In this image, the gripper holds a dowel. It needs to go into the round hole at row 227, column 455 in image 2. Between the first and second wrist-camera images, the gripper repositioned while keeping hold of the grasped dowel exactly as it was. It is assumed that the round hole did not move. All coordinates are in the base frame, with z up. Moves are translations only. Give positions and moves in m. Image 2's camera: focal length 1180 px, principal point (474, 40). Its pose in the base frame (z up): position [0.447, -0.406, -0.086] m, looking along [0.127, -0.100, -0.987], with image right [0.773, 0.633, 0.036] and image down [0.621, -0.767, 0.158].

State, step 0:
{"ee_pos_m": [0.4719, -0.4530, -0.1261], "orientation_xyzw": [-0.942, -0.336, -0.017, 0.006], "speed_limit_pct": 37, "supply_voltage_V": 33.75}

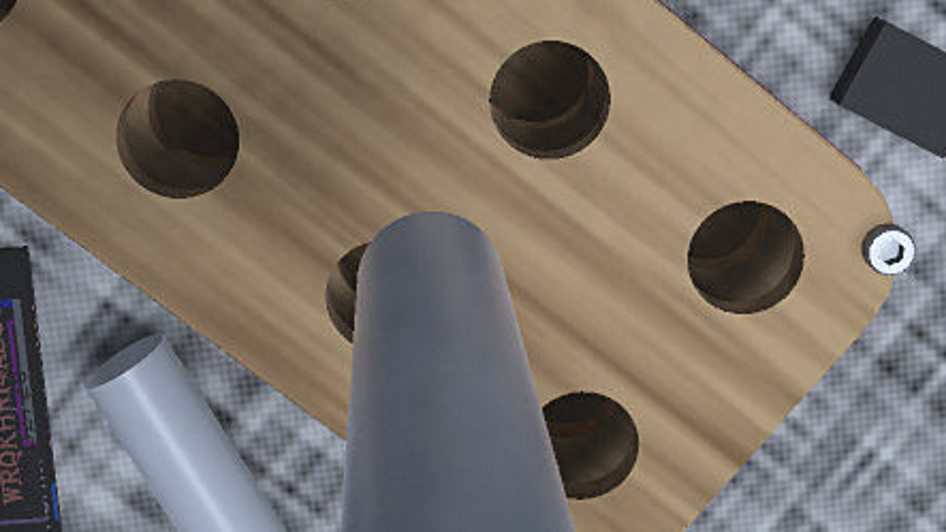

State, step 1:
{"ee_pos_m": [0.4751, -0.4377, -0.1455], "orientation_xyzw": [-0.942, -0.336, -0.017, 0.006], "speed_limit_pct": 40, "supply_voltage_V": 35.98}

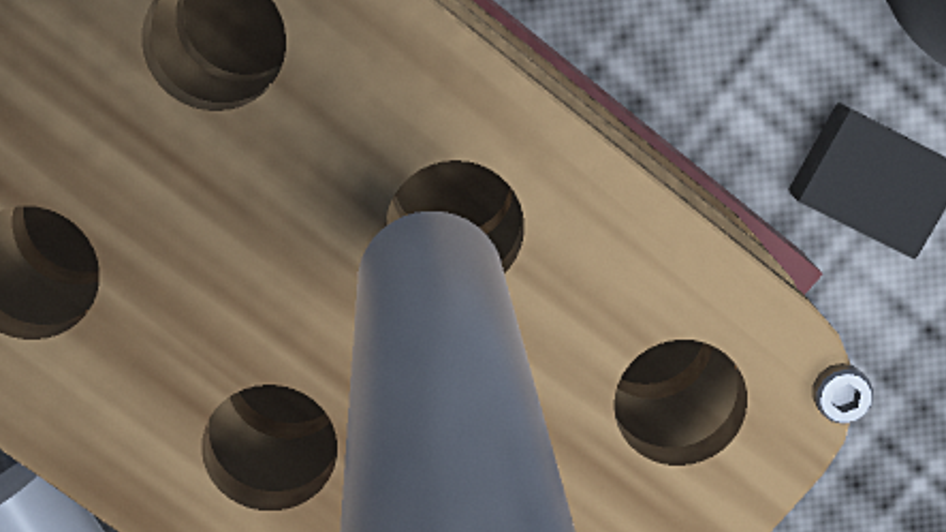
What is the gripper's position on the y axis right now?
-0.4377 m
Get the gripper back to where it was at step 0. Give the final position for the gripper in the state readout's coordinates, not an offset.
[0.4719, -0.4530, -0.1261]
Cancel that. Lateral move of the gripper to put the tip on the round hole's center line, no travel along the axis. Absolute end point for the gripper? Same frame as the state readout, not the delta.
[0.4768, -0.4356, -0.1455]
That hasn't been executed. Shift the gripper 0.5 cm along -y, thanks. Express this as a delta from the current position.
[0.0000, -0.0050, 0.0000]
